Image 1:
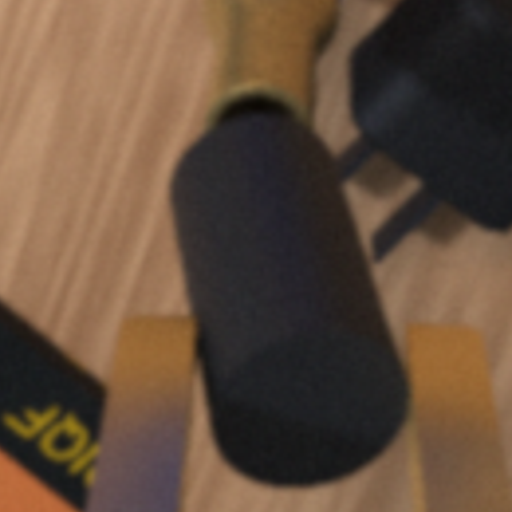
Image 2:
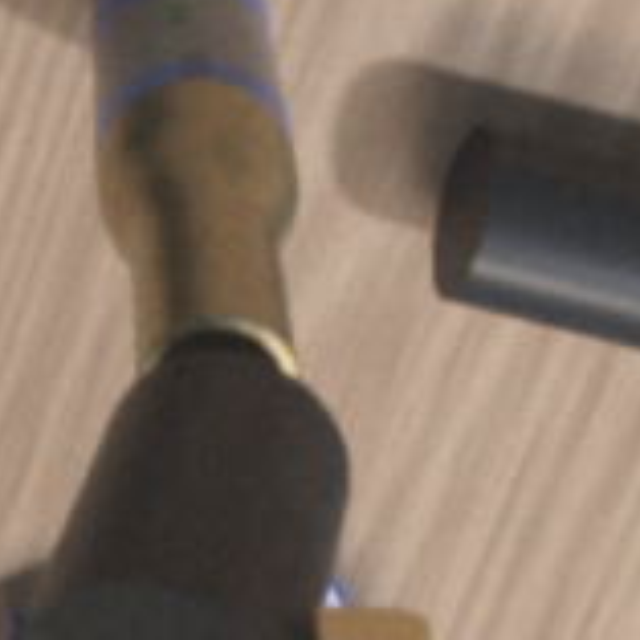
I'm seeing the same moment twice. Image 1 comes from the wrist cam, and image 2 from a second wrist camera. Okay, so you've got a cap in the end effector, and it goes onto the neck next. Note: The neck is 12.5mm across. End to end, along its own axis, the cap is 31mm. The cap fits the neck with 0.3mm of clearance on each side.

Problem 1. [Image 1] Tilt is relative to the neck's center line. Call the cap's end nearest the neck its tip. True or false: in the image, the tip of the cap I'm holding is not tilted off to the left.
False

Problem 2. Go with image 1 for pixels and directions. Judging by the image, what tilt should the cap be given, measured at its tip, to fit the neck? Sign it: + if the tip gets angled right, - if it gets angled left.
13°

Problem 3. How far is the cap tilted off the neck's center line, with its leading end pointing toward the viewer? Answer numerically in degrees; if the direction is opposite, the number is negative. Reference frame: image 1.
5

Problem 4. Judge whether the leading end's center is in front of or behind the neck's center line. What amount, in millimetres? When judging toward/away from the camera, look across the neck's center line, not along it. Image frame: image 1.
In front, 0.1 mm
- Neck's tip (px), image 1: (258, 135)
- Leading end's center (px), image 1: (253, 184)
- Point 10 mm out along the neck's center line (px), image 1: (253, 186)
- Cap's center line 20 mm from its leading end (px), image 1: (287, 319)
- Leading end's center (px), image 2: (226, 465)
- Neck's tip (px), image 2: (218, 387)
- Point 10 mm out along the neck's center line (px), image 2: (227, 465)
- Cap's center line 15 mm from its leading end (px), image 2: (191, 576)
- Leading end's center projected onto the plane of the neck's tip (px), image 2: (218, 388)
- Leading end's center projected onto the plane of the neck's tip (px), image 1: (258, 134)

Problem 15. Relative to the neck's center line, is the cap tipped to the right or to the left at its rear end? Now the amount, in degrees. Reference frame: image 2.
Left, 12°

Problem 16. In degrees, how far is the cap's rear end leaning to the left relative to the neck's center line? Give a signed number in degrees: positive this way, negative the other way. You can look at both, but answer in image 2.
12
